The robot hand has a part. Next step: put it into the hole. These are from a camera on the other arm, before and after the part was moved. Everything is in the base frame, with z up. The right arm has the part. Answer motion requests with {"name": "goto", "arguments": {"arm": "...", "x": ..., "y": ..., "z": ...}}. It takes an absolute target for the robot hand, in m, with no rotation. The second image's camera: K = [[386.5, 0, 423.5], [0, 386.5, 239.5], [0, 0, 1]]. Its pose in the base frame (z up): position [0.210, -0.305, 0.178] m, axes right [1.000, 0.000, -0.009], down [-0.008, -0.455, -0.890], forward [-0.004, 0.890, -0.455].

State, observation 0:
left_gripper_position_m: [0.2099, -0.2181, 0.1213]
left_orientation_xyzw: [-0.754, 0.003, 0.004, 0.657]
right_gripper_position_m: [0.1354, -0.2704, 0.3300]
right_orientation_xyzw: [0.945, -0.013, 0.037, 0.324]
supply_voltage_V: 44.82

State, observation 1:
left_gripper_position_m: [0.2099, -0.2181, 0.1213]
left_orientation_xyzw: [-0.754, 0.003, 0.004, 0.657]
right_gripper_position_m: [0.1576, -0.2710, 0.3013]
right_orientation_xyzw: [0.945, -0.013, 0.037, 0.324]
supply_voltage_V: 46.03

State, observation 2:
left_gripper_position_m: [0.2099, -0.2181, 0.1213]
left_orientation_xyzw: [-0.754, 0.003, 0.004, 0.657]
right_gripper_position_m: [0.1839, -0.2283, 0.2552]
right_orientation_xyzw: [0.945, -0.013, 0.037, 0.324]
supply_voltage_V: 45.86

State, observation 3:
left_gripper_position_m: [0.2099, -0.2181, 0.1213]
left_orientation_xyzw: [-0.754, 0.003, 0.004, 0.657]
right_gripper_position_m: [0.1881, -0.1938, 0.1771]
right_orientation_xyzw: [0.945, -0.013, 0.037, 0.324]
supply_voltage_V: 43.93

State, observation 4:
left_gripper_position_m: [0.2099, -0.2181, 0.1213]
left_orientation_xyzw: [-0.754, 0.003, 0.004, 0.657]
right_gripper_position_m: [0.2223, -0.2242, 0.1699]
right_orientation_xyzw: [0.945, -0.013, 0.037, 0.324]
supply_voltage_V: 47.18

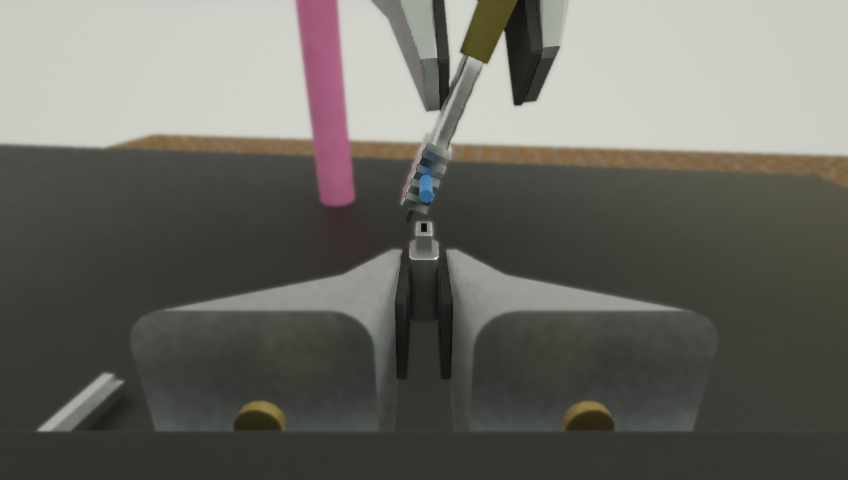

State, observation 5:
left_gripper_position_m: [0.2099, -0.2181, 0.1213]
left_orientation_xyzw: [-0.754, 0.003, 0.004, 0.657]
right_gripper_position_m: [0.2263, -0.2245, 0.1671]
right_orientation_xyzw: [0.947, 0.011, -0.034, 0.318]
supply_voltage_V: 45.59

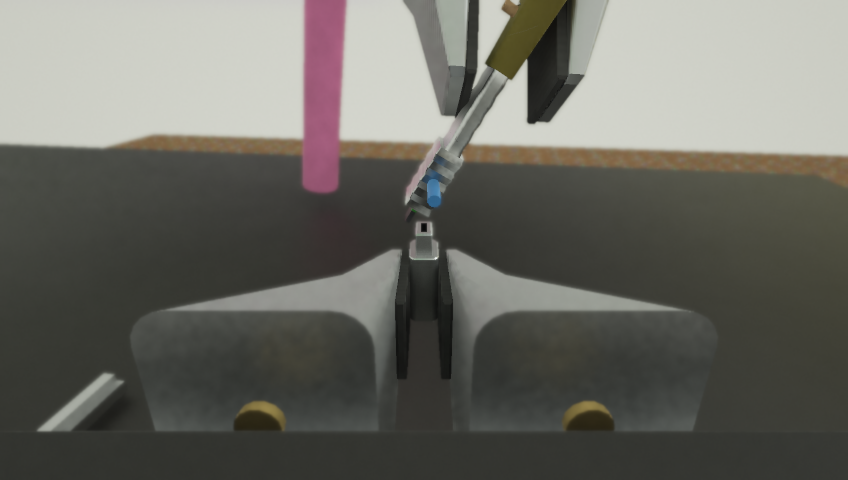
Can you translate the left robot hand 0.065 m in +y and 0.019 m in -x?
{"name": "goto", "arguments": {"arm": "left", "x": 0.1909, "y": -0.1531, "z": 0.1213}}

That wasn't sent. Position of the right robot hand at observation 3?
[0.1881, -0.1938, 0.1771]

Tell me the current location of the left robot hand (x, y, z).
[0.2099, -0.2181, 0.1213]
